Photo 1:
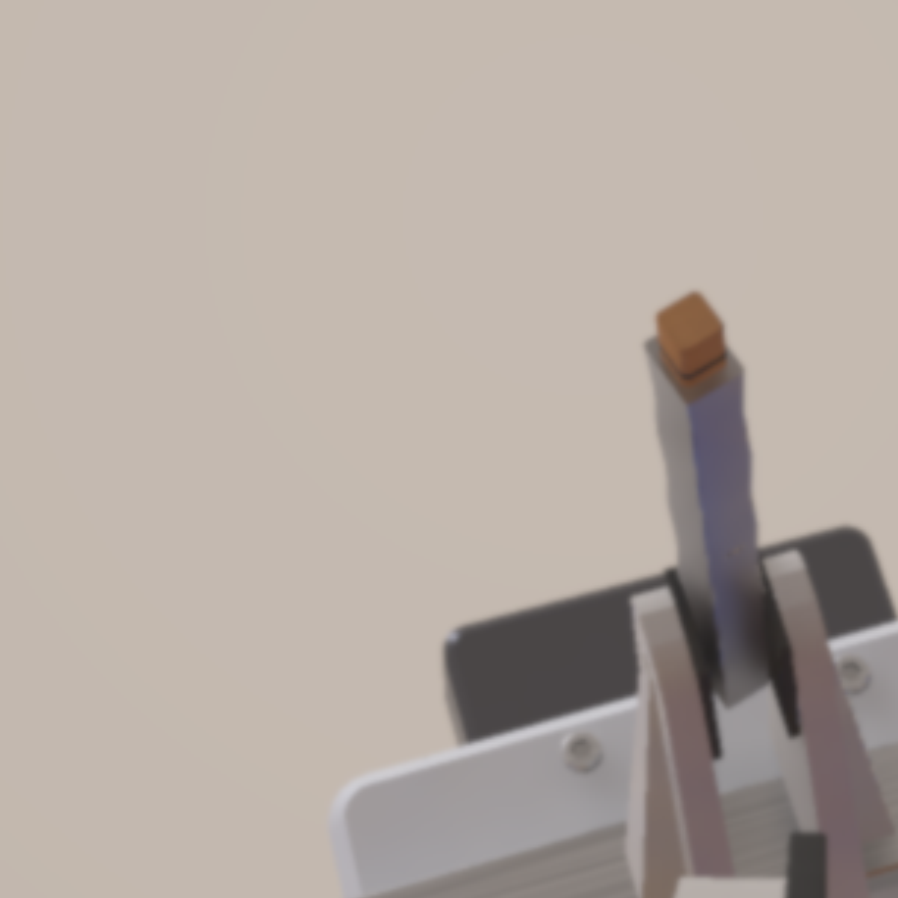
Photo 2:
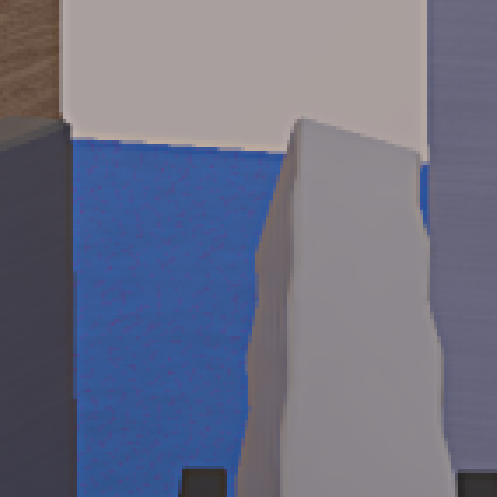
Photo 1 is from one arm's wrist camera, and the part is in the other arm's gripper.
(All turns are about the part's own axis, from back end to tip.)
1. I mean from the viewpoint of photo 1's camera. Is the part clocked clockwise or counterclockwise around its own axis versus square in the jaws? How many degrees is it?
Counterclockwise, 17°
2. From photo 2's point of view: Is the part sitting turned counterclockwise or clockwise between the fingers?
Clockwise
